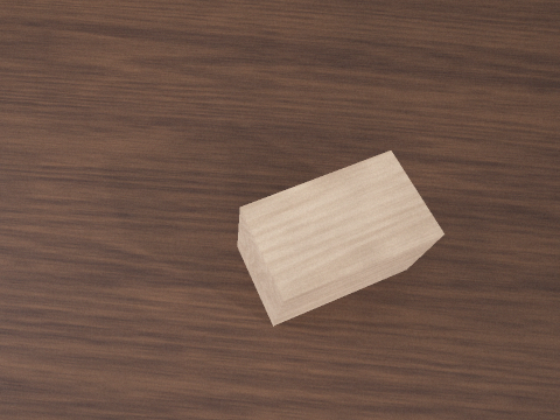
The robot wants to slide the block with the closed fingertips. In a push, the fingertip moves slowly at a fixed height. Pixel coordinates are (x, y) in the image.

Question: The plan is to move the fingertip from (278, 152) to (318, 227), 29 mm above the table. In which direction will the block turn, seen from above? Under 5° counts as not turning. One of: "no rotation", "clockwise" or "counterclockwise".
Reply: no rotation
